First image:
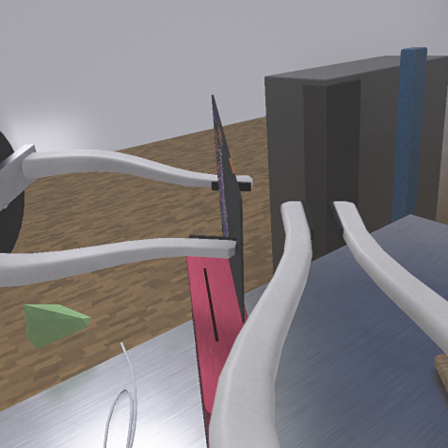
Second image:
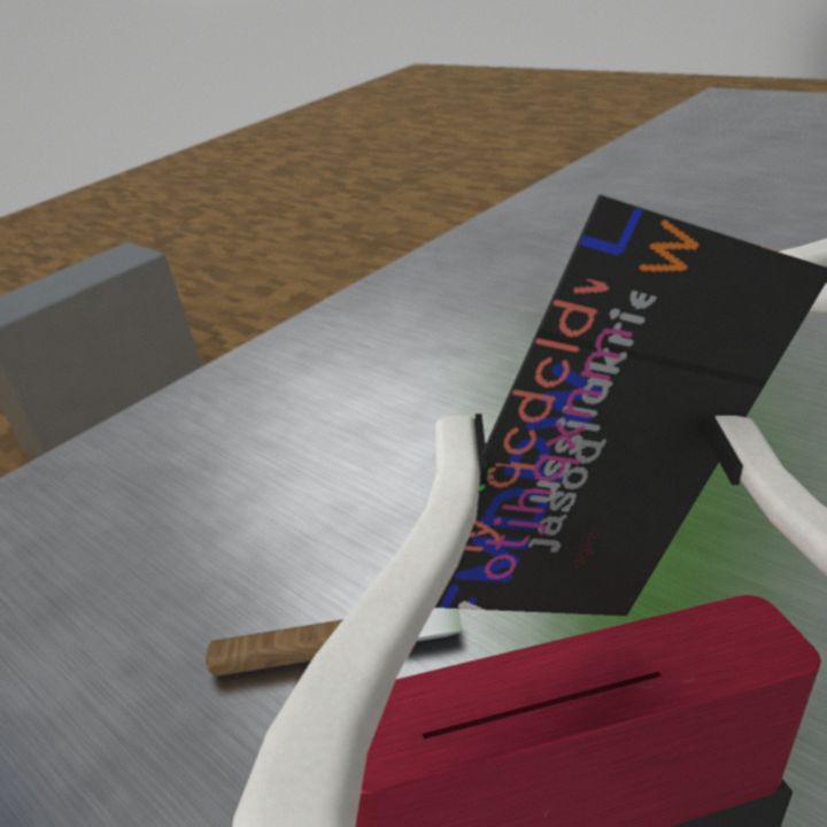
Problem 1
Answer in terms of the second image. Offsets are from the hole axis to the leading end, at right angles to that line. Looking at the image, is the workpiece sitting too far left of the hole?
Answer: Yes
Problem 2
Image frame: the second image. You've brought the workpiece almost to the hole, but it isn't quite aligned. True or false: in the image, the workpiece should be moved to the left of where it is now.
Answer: False
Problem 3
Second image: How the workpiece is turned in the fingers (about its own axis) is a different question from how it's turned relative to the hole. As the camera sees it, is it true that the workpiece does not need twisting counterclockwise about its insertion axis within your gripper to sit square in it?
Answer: Yes
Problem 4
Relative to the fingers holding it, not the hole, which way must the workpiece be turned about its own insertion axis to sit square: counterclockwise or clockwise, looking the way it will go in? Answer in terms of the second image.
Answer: Clockwise
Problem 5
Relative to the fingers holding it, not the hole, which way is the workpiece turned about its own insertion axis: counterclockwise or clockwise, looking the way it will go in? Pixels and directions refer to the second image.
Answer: Counterclockwise
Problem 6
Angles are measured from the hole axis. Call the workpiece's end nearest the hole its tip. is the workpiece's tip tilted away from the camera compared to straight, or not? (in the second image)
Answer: no
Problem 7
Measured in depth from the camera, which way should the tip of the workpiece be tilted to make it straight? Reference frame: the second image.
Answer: Away from the camera
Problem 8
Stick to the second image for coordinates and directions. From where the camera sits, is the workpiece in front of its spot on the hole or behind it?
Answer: behind
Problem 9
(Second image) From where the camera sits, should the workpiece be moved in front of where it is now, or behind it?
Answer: in front
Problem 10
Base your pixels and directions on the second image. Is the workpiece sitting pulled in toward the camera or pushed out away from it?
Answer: Pushed out away from the camera, 10.3 mm.
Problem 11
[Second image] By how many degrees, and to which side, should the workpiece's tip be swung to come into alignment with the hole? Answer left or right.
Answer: 19 degrees, right
